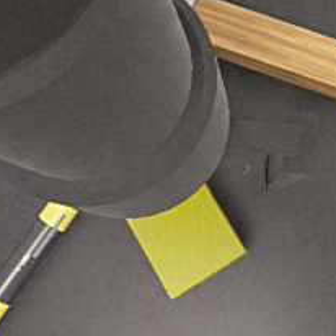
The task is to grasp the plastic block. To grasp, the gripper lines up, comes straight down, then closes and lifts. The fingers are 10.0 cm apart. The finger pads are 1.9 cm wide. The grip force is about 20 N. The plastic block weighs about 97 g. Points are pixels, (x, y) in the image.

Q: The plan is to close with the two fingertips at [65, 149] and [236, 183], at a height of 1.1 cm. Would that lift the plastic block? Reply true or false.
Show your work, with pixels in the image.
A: Way in: clear.
The fingers overlap it by 3.0 cm from their tips.
They meet a corner or a slope.
That's too steep for friction to hold.
Answer: false
